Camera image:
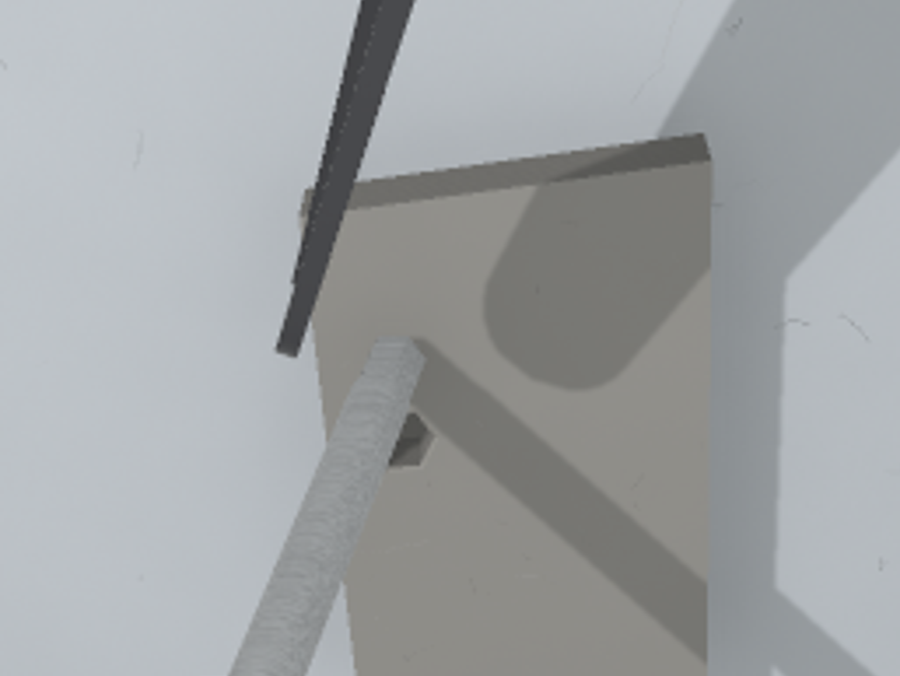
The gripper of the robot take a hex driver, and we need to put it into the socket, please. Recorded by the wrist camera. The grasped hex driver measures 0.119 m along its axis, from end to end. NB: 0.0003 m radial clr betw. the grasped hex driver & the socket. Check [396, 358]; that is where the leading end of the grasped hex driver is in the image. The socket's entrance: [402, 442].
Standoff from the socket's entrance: 0.9 mm

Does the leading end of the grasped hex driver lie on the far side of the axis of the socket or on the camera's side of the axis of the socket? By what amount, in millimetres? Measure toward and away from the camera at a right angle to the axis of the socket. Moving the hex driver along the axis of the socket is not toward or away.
12.2 mm to the camera's side

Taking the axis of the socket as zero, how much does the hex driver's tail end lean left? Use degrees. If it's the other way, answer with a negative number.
10

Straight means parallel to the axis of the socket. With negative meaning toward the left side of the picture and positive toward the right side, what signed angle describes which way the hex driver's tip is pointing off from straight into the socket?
+10°

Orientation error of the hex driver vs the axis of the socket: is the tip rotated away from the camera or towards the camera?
Towards

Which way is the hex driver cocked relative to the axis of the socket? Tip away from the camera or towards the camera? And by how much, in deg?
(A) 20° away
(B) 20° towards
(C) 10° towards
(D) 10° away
C
